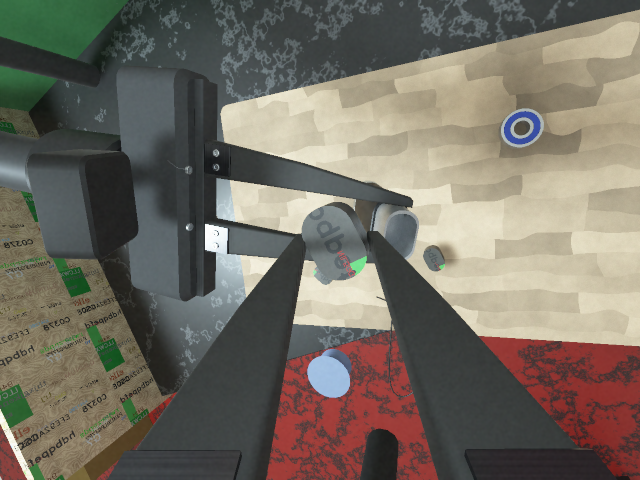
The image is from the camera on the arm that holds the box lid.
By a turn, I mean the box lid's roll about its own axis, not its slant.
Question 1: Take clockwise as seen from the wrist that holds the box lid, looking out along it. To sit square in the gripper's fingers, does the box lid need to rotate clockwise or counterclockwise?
Clockwise

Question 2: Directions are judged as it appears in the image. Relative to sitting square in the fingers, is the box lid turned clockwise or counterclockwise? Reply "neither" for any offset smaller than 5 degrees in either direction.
Counterclockwise

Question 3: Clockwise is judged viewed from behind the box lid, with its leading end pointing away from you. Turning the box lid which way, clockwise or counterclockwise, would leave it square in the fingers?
Clockwise

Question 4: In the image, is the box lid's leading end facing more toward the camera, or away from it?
Away

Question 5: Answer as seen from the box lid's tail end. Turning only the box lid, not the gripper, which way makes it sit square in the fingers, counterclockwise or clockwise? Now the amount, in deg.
26 degrees clockwise
